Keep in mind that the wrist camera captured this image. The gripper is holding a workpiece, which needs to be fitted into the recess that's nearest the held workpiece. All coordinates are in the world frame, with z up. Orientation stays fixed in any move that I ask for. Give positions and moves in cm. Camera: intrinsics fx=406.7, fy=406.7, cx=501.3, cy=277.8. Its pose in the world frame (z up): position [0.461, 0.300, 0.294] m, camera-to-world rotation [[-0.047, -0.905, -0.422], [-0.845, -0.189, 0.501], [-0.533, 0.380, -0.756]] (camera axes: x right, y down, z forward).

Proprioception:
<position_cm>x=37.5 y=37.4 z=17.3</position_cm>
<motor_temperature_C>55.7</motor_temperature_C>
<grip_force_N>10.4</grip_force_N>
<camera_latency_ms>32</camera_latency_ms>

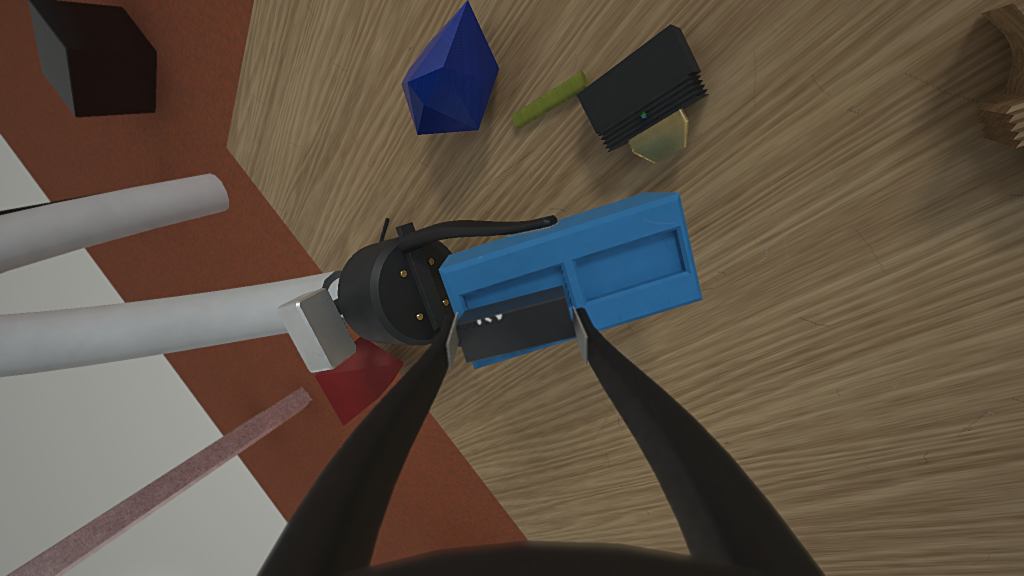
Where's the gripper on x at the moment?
37.5 cm
